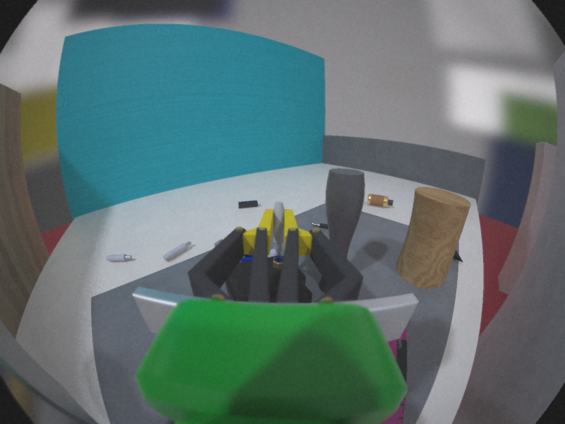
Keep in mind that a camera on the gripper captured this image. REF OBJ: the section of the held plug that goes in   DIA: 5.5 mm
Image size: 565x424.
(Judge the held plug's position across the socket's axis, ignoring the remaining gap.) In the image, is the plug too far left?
Yes

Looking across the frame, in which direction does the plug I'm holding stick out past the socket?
To the left.

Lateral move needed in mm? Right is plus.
1.6 mm

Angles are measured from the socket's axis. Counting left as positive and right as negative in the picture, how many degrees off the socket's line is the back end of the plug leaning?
2°

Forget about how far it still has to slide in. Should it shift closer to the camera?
Yes

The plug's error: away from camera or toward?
Away from the camera.
